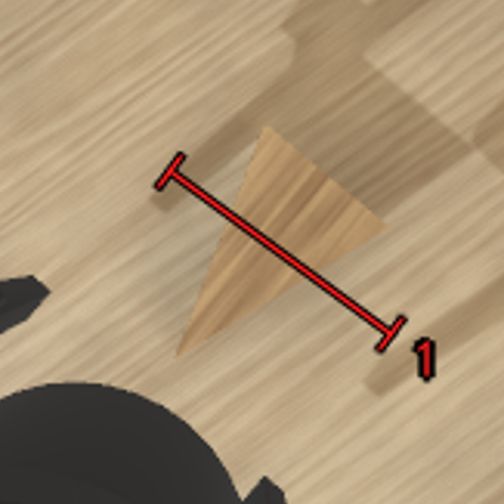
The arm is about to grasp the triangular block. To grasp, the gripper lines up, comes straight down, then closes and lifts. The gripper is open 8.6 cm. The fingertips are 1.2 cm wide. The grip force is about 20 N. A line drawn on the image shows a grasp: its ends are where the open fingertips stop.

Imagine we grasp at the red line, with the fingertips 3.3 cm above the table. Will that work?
No
